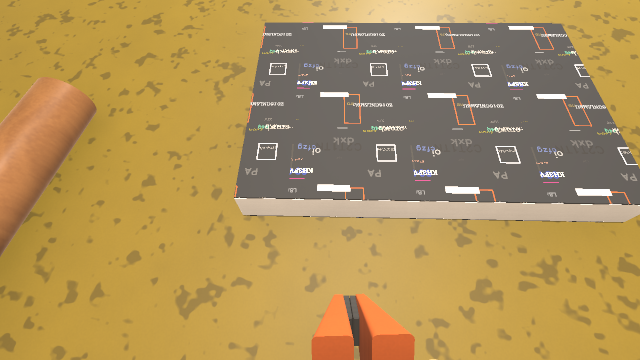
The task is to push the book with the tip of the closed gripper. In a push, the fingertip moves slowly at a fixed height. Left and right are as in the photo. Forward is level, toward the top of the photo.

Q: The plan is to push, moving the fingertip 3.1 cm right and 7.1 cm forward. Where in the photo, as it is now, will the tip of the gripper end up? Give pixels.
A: (404, 161)

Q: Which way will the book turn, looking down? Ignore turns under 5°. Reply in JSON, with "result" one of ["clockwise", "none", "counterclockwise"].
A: {"result": "none"}
